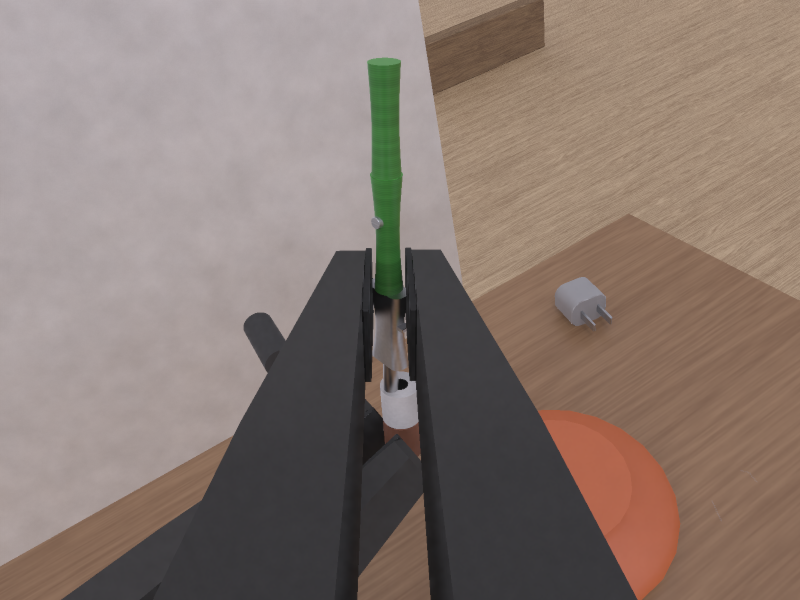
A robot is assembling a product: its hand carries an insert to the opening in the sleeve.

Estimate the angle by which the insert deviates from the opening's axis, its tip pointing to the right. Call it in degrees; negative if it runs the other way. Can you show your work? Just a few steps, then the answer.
Tip at x=391, y=387
50 mm back along its center line: x=387, y=210
If it were straight, that would be at x=377, y=207
The difference has a component of 9.3 px to the right
At about 4.79 px/mm, that's 9.3 / 4.79 = 1.9 mm
Its tail end leans asin(1.9 / 50) = 2° that way, so its tip points to the left
=> -2

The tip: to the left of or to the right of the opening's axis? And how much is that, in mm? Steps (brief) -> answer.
Tip at x=391, y=387, opening at x=399, y=384
Gap along the axis ≈ 0.6 mm
Pushed straight in, it lands at x=391, y=389
Its miss has a component of 8.8 px to the left
Scale that way ≈ 3.87 px/mm
Offset = 8.8 / 3.87 = 2.3 mm
=> 2.3 mm left

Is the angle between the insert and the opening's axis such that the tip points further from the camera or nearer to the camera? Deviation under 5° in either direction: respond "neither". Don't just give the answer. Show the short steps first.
If it were straight, the insert would be seen about 49° from end-on
It's seen about 47° from end-on
Its tail end leans 49 - 47 = 2° nearer to the camera, so its tip points further from the camera
=> neither

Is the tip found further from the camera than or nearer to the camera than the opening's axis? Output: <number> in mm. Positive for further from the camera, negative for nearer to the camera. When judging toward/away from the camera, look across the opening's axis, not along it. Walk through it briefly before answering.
Tip at x=391, y=387, opening at x=399, y=384
Gap along the axis ≈ 0.6 mm
Pushed straight in, it lands at x=391, y=389
Its miss has a component of 4.9 px nearer to the camera
Scale that way ≈ 2.57 px/mm
Offset = 4.9 / 2.57 = 1.9 mm
=> -1.9
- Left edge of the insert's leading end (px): x=383, y=388
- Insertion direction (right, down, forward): [0.05, 0.84, 0.54]
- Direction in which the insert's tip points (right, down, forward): [0.01, 0.82, 0.57]
